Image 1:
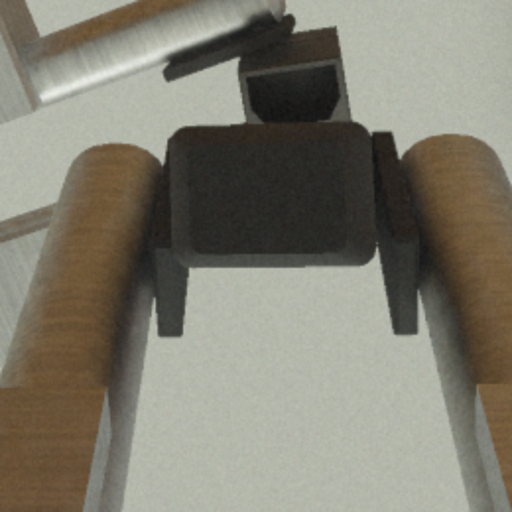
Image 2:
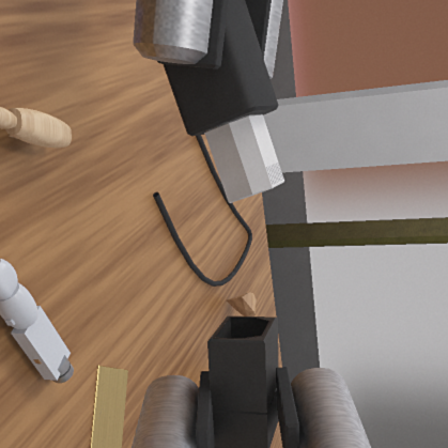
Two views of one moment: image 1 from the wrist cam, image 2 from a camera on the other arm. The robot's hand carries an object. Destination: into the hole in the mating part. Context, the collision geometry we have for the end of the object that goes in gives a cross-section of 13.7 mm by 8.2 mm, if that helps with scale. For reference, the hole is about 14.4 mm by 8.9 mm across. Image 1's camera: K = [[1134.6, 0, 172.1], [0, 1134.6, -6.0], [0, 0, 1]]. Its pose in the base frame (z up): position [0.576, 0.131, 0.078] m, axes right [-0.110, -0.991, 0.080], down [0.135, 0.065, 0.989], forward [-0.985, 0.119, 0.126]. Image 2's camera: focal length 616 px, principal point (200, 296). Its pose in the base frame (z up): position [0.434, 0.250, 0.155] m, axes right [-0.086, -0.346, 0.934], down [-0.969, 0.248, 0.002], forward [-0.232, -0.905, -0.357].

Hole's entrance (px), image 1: (294, 97)
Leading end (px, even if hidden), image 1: (297, 177)
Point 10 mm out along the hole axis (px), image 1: (294, 114)
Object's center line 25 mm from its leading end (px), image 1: (285, 185)
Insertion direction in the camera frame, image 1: [0.11, -0.17, 0.98]
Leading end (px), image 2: (259, 191)
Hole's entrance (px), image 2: (244, 327)
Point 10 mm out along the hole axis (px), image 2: (242, 279)
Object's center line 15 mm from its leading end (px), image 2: (233, 115)
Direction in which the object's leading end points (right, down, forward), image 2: [0.34, 0.93, 0.16]
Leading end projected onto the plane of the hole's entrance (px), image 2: (262, 328)
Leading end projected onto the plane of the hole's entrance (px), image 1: (297, 121)

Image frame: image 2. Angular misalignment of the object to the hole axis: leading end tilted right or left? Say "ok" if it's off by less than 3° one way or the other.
Right

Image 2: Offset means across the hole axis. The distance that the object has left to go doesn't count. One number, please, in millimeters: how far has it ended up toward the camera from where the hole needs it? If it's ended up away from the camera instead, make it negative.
+1 mm

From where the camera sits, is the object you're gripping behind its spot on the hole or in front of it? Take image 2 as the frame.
In front

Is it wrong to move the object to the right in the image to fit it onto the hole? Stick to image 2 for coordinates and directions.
Yes

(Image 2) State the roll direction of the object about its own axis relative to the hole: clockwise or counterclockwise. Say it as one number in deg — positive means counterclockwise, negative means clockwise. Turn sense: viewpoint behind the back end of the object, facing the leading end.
-6

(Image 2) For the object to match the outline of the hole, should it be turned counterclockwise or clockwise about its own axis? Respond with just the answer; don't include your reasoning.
Counterclockwise

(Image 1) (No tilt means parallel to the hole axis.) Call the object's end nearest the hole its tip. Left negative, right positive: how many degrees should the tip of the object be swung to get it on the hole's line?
-3°

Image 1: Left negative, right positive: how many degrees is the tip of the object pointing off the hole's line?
3°
